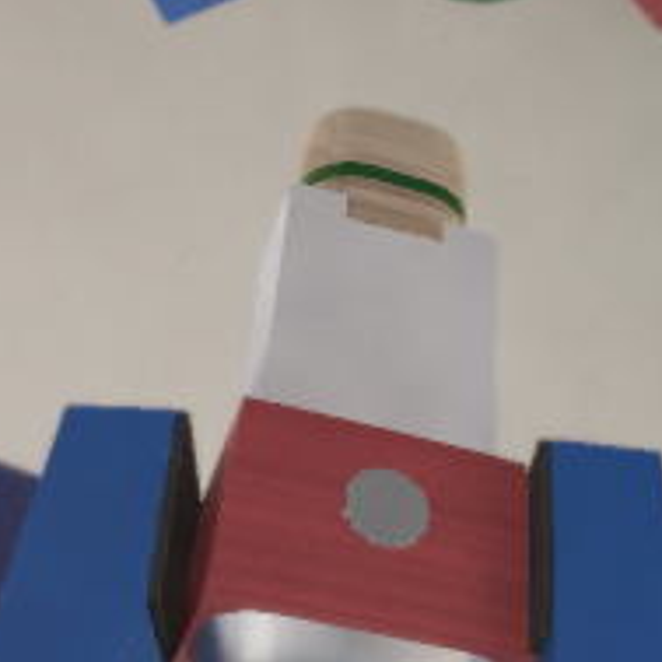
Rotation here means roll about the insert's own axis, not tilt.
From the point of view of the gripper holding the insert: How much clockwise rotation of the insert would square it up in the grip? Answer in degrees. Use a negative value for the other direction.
-15
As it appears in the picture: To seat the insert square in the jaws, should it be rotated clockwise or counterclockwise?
counterclockwise
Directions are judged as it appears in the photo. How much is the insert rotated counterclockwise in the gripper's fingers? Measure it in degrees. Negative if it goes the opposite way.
-15
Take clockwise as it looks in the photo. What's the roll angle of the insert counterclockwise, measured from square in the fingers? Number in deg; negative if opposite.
-15
